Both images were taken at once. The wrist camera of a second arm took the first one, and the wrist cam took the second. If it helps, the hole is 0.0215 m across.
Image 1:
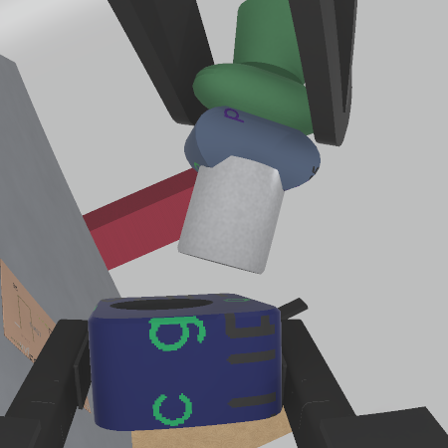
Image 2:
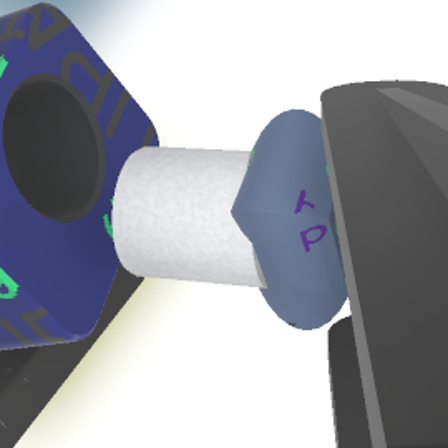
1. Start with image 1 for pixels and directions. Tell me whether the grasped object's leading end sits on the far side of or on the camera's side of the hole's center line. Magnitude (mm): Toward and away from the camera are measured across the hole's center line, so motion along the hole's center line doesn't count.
Camera's side, 2.2 mm
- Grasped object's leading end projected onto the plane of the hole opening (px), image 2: (96, 219)
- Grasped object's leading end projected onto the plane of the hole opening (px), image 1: (221, 302)
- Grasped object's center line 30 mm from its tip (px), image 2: (331, 224)

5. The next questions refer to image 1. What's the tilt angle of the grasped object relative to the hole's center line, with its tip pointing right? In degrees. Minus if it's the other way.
-17.6

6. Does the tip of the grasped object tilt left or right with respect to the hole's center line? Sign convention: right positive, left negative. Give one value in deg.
-17.6
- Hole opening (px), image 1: (161, 303)
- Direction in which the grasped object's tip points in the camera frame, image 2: [-0.93, -0.04, 0.37]
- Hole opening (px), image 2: (56, 147)
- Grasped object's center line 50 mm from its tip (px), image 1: (272, 57)
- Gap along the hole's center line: 8.6 mm
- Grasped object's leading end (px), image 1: (219, 263)

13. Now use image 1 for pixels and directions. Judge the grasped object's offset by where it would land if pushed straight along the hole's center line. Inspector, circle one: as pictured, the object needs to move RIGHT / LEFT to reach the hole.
Left
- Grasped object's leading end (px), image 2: (139, 210)
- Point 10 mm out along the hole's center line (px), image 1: (159, 259)
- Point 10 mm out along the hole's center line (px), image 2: (107, 134)

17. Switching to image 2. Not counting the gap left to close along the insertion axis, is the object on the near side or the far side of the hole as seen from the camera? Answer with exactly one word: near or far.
far

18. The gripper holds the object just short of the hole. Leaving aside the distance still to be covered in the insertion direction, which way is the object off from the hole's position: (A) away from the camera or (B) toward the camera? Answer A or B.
A
